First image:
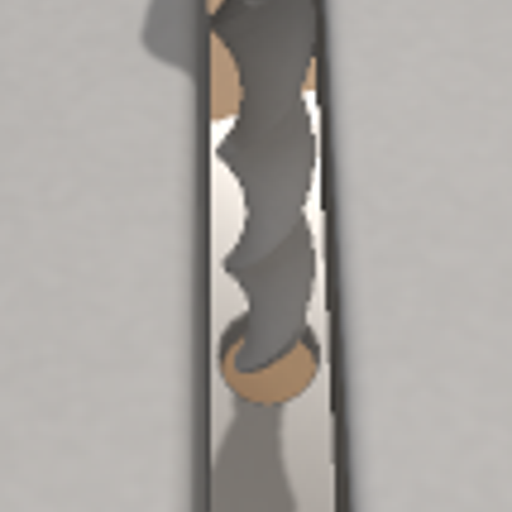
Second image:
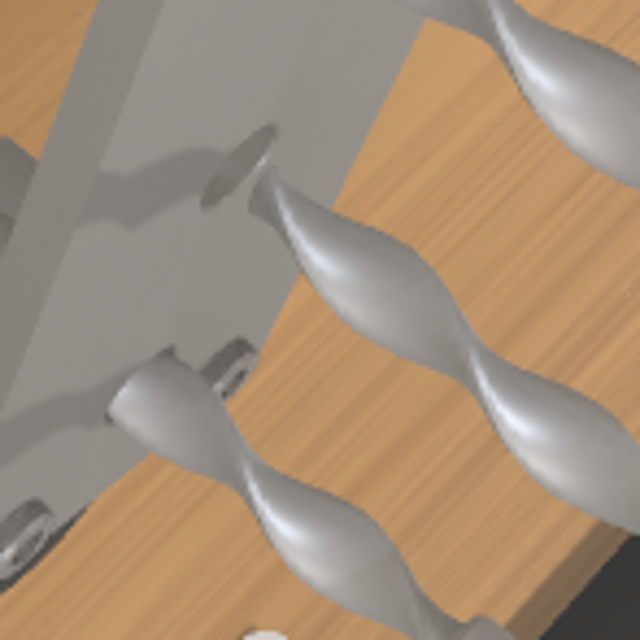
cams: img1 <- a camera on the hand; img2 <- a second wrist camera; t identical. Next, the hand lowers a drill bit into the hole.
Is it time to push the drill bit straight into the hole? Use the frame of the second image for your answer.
Yes. It's lined up and straight, so push it straight in.
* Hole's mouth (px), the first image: (268, 355)
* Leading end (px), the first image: (270, 342)
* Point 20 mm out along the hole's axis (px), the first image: (264, 182)
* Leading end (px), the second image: (263, 190)
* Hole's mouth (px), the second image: (240, 167)
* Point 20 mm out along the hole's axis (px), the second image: (556, 431)
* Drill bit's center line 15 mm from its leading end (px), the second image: (500, 387)
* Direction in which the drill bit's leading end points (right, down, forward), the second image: [-0.77, -0.63, 0.06]
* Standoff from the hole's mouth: 1.6 mm
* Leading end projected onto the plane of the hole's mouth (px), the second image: (239, 169)
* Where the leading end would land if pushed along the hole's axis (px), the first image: (270, 354)
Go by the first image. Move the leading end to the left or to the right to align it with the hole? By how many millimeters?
0.1 mm left
